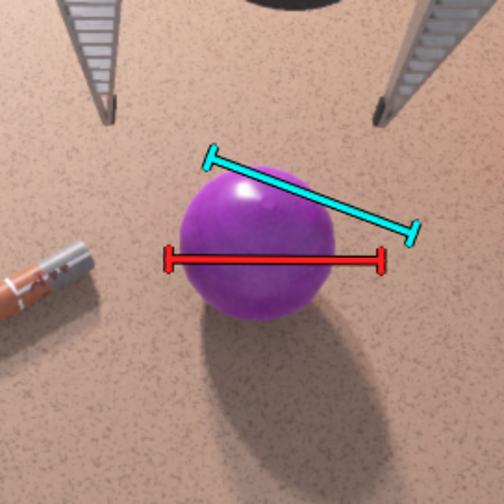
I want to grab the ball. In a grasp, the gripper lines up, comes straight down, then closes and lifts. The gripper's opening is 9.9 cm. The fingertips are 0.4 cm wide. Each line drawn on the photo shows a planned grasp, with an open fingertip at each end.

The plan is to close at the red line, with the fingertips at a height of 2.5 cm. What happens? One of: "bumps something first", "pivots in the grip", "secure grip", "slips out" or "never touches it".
secure grip
